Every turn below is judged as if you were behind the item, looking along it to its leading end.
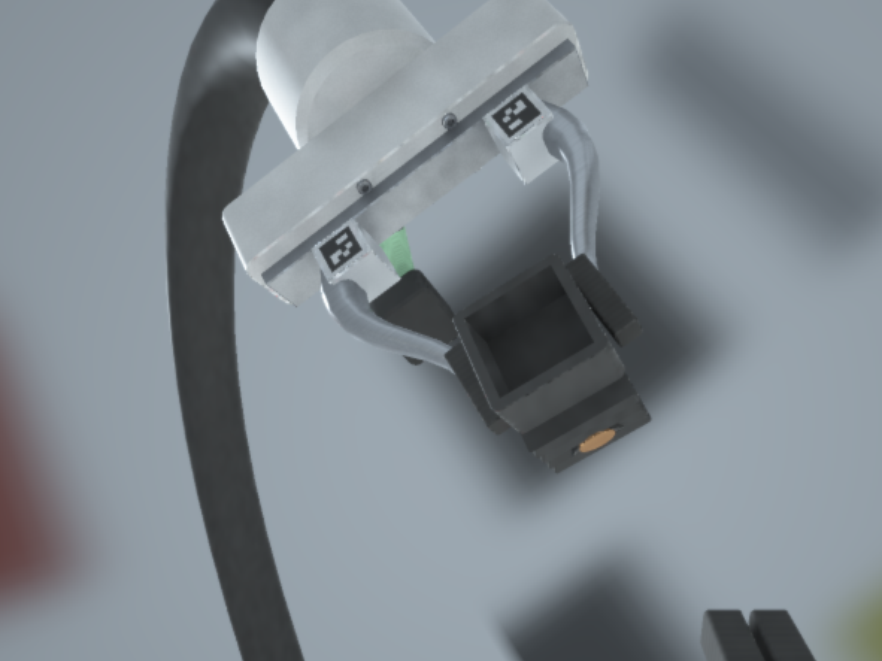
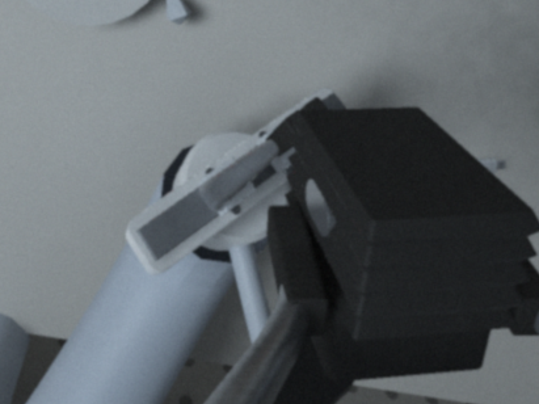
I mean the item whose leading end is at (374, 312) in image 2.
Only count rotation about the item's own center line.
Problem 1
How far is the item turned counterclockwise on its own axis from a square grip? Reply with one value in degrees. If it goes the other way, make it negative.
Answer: 7
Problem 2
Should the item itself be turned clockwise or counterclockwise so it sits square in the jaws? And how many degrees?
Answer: 7 degrees clockwise
